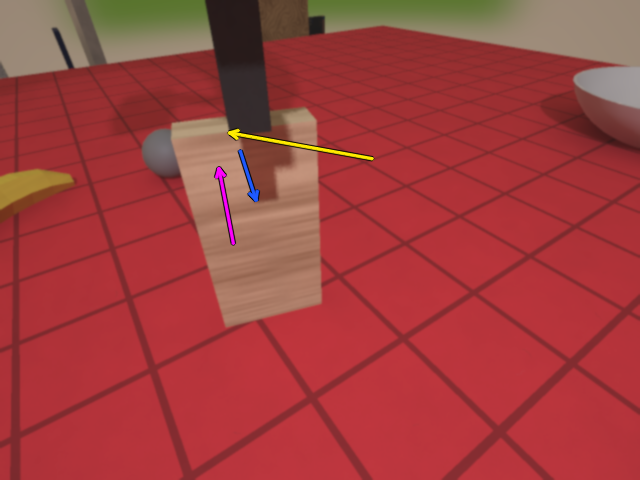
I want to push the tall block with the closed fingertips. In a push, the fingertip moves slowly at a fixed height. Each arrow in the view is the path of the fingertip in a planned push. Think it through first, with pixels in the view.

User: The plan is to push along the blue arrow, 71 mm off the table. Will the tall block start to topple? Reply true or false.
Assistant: Center of mass: (260, 230)
Path: (240, 151) to (255, 199)
The push is 71 mm up, and the edge of the base is 8 mm past the center of mass.
Tipping takes table friction over about 0.1, and most tables have more.
Answer: true
